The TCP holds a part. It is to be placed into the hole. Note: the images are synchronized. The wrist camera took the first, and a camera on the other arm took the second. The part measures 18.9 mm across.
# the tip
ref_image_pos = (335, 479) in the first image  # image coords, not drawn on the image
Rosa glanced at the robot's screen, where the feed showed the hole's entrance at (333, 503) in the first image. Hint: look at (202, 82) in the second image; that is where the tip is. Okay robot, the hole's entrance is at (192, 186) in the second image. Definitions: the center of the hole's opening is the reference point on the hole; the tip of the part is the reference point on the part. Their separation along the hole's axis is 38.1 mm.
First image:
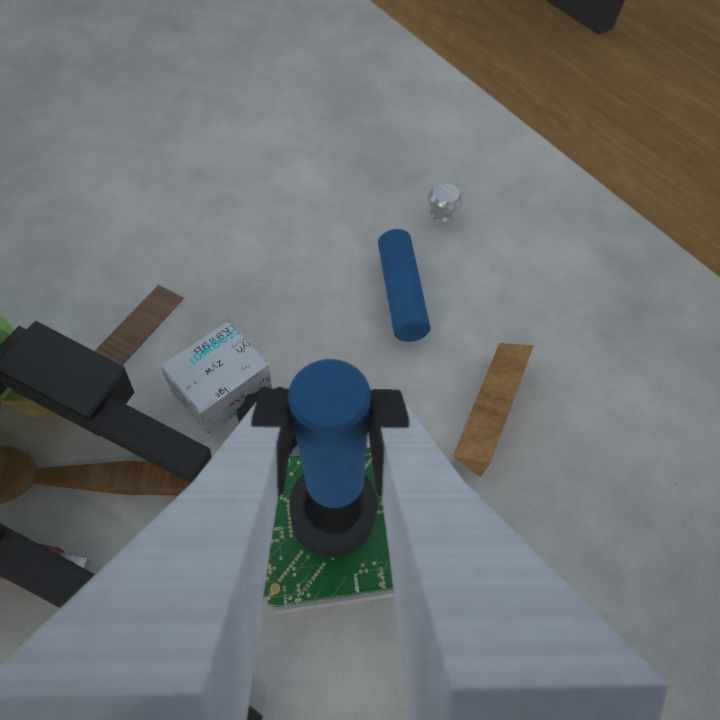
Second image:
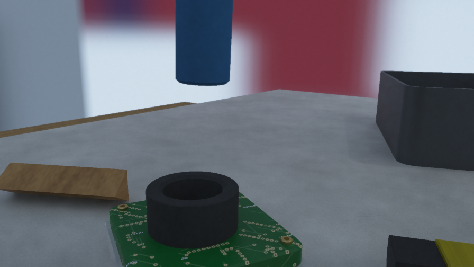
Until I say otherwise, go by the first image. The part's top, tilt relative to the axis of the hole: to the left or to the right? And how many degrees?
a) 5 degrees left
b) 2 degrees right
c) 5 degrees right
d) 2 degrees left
d

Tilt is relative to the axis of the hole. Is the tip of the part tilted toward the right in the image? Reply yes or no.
yes

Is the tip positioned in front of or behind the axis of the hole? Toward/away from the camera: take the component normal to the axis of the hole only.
In front

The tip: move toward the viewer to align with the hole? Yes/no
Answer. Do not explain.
No

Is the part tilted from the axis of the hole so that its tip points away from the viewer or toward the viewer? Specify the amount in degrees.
1 degree away
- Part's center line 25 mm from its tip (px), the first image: (333, 452)
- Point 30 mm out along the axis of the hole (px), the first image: (335, 476)
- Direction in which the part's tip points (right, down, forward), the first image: [-0.02, 0.50, 0.87]
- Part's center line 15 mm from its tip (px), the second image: (203, 37)
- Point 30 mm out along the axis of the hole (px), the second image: (191, 105)
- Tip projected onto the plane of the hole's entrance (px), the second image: (203, 185)
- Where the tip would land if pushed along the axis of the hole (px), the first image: (332, 513)
